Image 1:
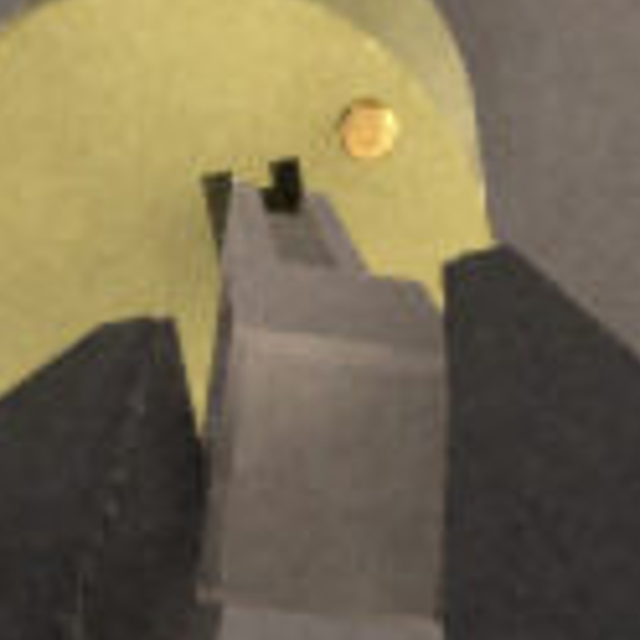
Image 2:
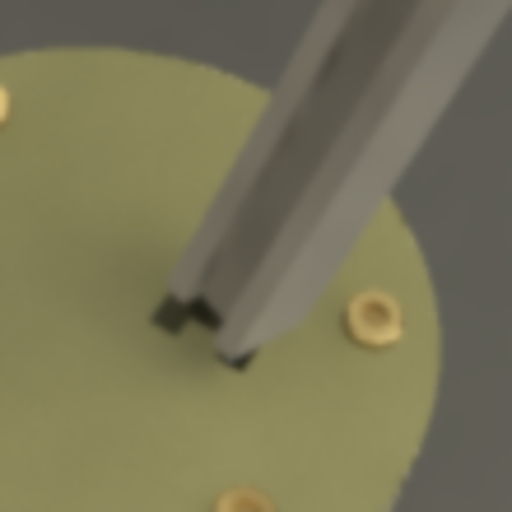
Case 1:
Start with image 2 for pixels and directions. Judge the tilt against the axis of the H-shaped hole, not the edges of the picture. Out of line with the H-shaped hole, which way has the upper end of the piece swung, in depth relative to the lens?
Away from the lens

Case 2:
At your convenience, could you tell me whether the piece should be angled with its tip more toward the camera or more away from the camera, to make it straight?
Away

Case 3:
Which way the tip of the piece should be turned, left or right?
It should be turned to the right.

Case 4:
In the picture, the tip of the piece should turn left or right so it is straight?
right

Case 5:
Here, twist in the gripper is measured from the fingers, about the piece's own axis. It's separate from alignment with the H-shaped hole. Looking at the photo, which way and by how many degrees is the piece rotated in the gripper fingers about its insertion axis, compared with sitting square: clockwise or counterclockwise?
clockwise, 19°

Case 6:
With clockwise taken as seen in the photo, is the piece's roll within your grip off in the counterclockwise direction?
No

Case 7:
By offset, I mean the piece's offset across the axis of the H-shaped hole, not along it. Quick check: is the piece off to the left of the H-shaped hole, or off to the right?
It's off to the right.

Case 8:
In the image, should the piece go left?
Yes

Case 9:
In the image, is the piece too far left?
No

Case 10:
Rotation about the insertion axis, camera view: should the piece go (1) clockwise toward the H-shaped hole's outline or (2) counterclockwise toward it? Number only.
2

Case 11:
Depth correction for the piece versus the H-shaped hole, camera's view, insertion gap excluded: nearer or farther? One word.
farther
